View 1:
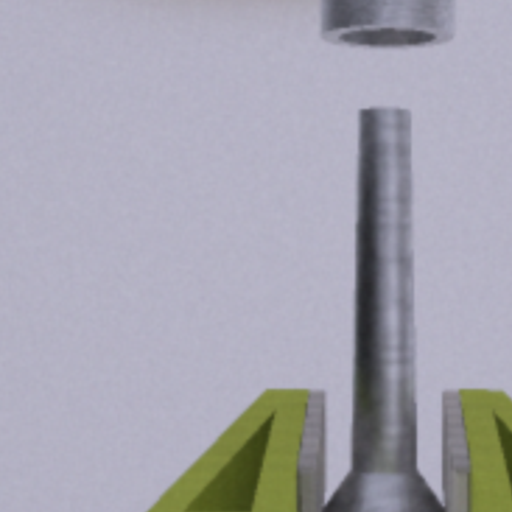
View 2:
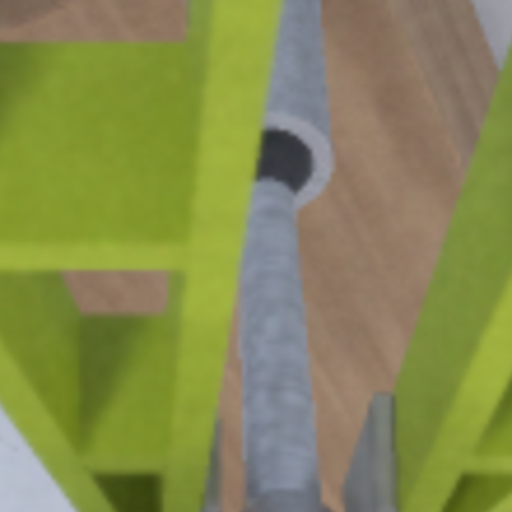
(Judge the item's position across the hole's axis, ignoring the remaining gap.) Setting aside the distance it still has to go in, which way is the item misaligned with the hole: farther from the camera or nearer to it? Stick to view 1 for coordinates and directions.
Nearer
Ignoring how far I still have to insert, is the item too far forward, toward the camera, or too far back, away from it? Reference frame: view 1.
It's too far forward.
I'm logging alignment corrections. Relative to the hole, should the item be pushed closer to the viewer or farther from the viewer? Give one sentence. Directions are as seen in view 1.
It should be pushed farther from the viewer.
